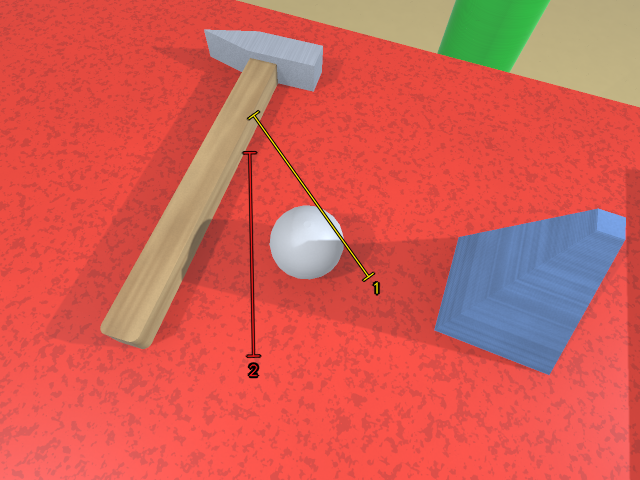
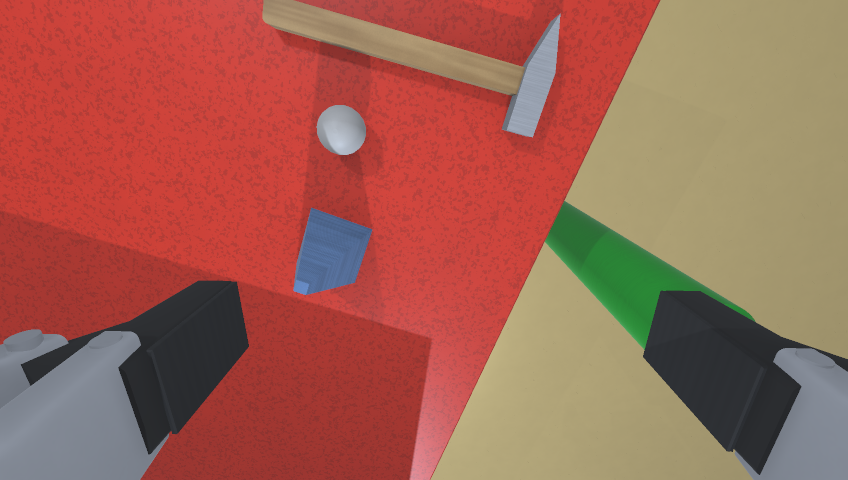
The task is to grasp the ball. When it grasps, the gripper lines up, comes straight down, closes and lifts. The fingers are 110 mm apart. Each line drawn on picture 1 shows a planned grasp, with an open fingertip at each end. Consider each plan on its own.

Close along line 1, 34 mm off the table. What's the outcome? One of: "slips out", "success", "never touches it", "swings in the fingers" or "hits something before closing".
slips out

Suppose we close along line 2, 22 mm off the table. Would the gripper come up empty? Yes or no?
Yes
